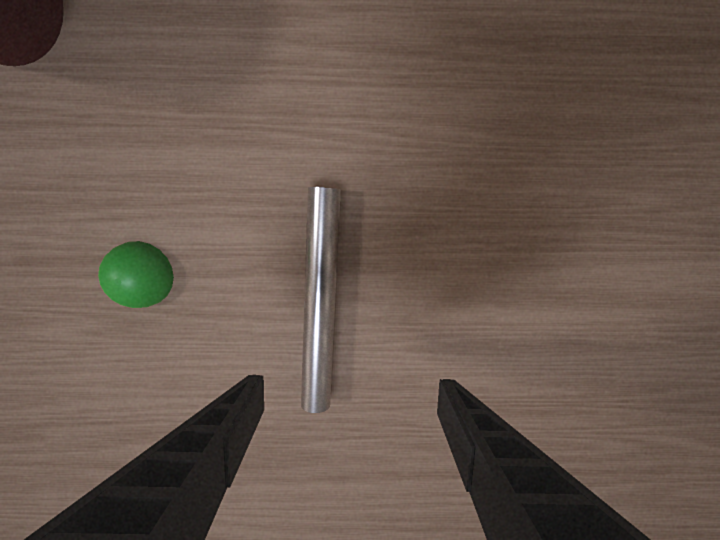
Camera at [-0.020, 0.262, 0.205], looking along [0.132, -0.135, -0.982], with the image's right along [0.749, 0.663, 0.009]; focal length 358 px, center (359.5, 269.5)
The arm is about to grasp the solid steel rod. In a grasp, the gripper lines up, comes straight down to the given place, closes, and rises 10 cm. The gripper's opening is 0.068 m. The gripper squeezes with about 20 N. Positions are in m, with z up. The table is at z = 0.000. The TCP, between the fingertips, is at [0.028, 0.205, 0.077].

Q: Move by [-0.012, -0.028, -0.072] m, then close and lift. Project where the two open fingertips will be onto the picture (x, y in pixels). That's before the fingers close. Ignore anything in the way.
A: [250, 349] and [364, 352]

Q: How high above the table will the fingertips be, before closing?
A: 0.005 m

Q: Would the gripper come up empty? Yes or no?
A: No

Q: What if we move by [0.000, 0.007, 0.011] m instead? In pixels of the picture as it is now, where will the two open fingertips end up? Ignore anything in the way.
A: [268, 395] and [457, 399]

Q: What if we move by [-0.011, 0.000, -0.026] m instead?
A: [259, 348] and [408, 351]

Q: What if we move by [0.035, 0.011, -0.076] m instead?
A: [351, 349] and [463, 351]
